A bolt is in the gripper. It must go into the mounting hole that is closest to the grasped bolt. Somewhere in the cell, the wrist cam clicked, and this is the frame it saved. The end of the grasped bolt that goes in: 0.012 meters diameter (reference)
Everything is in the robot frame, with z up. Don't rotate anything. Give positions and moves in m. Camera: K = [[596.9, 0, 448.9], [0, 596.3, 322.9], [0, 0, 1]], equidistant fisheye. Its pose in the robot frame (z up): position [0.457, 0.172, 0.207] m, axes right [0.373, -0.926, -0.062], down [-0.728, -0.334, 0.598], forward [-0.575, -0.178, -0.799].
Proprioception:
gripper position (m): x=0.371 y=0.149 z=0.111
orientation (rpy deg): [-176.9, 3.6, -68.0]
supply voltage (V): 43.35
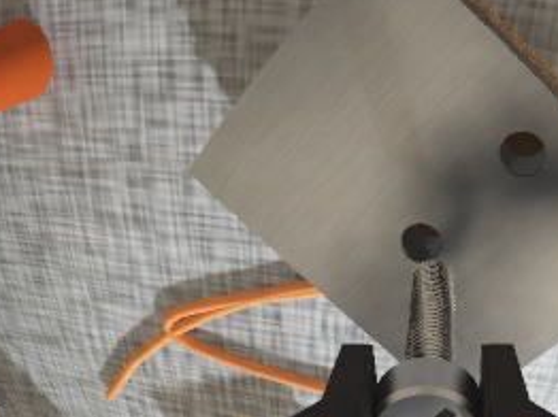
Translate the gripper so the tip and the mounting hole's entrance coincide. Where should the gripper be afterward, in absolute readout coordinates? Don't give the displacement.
x=0.373 y=0.155 z=0.099
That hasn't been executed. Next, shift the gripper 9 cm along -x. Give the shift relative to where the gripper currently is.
x=-0.090 y=0.000 z=0.000
